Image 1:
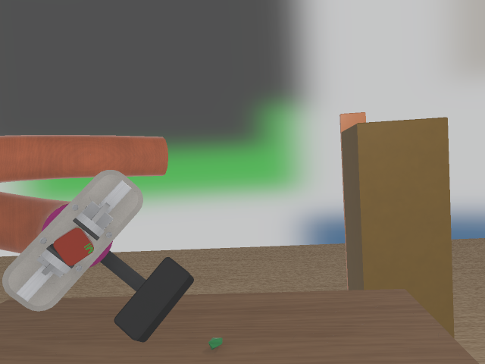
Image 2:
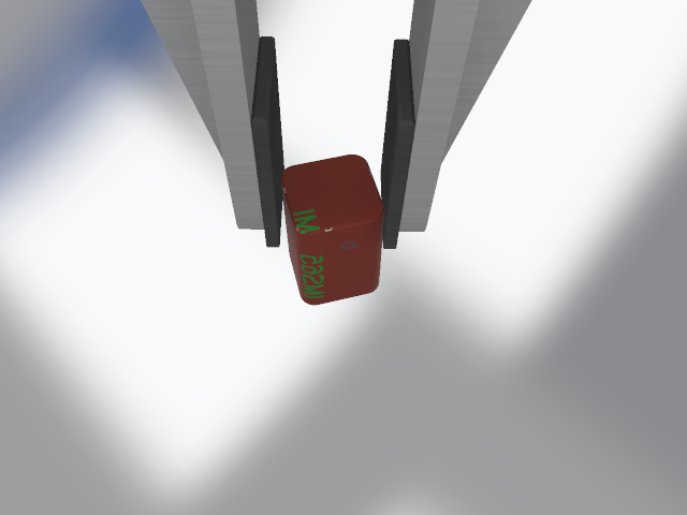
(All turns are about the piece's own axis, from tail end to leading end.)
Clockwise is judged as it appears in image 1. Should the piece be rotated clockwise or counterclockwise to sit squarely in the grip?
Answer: Counterclockwise
